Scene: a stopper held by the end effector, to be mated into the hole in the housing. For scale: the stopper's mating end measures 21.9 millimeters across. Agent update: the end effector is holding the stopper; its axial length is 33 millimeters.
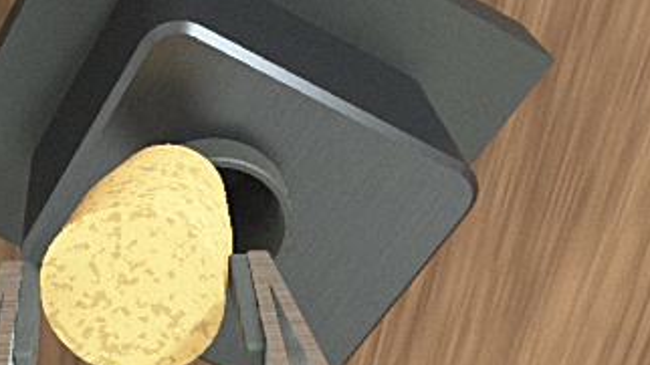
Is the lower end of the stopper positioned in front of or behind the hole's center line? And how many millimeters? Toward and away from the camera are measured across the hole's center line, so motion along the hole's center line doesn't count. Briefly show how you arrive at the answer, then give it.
Leading end at [169, 197], hole at [212, 230]
Gap along the axis ≈ 7.9 mm
Pushed straight in, it lands at [166, 173]
Its miss has a component of 63.0 px toward the viewer
Scale that way ≈ 5.6 px/mm
Offset = 63.0 / 5.6 = 11.2 mm
Answer: In front, 11.2 mm

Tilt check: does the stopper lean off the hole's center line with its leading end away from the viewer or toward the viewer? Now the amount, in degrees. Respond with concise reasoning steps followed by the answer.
Leading end at [169, 197]
30 mm back along its center line: [134, 284]
If it were straight, that would be at [180, 308]
The difference has a component of 26.2 px toward the viewer
At about 6.66 px/mm, that's 26.2 / 6.66 = 3.9 mm
Its rear end leans asin(3.9 / 30) = 7° that way, so its leading end points away from the viewer
Answer: Away, 7°

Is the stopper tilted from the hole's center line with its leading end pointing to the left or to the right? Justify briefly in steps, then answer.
Leading end at [169, 197]
30 mm back along its center line: [134, 284]
If it were straight, that would be at [180, 308]
The difference has a component of 41.9 px to the left
At about 7.95 px/mm, that's 41.9 / 7.95 = 5.3 mm
Its rear end leans asin(5.3 / 30) = 10° that way, so its leading end points to the right
Answer: Right
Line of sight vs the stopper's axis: 23°
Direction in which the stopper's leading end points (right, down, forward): [0.23, -0.41, 0.88]
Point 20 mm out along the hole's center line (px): [223, 299]
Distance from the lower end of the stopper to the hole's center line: 12.7 mm
